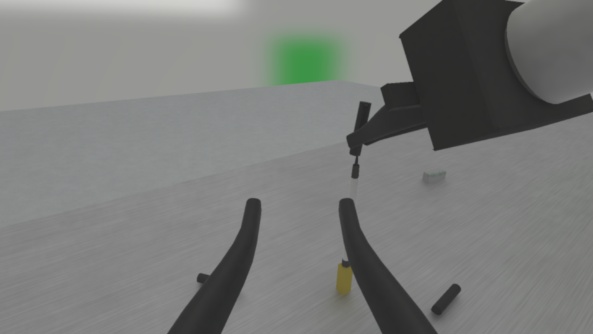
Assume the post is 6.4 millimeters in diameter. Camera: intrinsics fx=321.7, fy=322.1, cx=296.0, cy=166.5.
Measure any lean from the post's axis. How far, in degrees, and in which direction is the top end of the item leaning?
6° to the right
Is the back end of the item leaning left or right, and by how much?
Right, 6°
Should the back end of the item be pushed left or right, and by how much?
Left, 6°
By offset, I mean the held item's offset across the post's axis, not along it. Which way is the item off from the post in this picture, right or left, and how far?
Left, 2.1 mm
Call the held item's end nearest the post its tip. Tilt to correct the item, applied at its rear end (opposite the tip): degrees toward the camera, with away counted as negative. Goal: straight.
5°
